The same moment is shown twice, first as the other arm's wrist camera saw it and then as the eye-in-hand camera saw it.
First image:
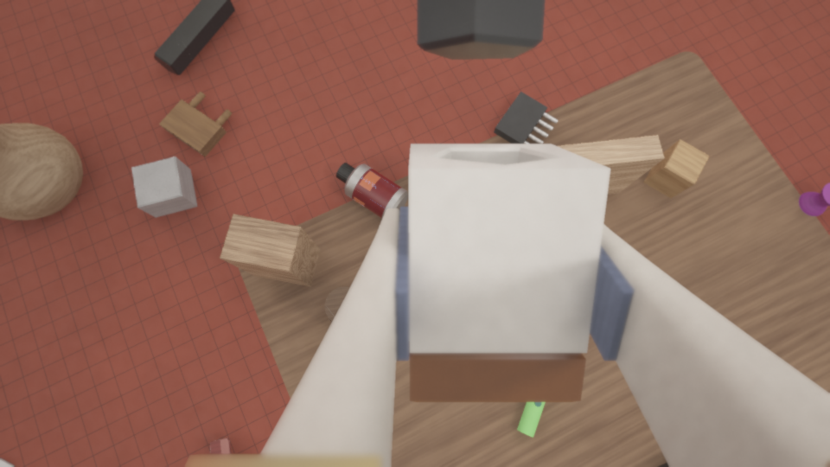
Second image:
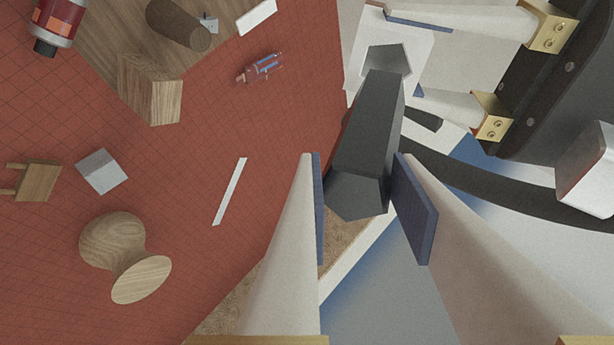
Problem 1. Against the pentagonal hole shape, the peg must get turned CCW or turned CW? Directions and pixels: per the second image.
CCW

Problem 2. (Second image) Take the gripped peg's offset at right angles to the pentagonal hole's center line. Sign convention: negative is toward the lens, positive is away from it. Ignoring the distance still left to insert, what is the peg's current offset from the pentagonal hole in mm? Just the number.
3.8

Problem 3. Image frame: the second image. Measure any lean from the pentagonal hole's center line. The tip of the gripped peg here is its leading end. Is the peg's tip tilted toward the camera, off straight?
No.

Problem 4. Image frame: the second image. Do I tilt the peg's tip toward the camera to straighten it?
Yes.

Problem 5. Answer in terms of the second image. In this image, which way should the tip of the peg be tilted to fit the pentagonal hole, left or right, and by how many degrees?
Left, 5 degrees
